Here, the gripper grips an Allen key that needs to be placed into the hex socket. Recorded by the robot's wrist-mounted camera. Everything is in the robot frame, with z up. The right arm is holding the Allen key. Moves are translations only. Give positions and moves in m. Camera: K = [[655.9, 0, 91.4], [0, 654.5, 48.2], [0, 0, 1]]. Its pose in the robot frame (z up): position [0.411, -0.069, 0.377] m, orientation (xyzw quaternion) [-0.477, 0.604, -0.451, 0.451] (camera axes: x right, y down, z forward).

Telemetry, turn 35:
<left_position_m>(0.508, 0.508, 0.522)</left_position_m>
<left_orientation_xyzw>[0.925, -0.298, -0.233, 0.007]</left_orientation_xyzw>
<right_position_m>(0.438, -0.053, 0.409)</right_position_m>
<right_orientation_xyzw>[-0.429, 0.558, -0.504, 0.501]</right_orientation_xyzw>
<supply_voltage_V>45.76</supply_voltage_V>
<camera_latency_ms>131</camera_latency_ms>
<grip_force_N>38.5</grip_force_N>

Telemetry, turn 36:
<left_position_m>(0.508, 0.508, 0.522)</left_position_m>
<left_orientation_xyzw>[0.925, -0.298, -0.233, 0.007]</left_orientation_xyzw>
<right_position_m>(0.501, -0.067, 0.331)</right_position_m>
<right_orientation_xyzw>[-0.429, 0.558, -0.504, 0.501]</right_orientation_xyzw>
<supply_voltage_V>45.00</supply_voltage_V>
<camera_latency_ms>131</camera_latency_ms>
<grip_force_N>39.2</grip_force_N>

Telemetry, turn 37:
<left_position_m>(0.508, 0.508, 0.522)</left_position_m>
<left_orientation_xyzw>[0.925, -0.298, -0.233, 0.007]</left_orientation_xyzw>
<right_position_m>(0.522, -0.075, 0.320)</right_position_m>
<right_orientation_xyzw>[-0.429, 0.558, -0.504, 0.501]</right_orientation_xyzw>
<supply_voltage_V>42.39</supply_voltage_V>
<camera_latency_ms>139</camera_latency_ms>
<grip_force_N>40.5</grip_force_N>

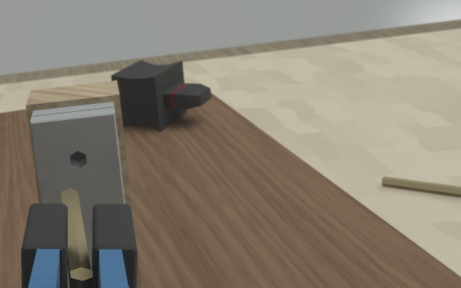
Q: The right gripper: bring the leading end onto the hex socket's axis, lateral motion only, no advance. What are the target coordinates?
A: (0.522, -0.077, 0.323)
